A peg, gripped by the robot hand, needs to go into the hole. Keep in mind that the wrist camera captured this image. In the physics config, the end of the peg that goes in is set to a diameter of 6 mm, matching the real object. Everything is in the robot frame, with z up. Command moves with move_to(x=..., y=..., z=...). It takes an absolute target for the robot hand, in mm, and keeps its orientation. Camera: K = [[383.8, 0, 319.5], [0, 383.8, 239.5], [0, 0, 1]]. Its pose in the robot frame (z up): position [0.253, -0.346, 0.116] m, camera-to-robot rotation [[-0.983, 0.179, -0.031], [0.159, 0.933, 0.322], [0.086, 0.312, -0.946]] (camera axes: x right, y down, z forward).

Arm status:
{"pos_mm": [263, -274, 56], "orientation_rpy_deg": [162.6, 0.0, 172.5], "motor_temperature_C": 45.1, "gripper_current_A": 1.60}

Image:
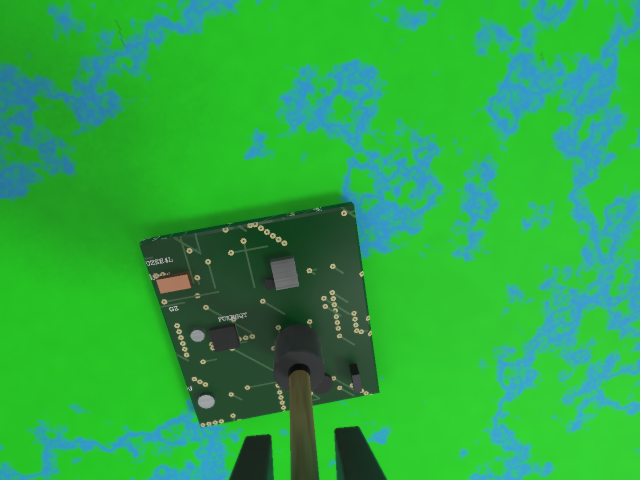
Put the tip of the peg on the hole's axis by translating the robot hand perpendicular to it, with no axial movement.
move_to(x=263, y=-274, z=56)
